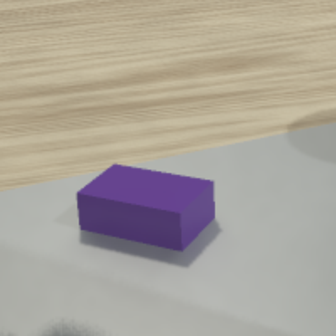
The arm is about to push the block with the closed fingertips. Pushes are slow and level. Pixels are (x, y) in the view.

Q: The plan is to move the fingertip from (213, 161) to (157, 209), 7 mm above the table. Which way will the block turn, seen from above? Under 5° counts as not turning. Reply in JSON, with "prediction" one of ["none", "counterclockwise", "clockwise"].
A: {"prediction": "clockwise"}
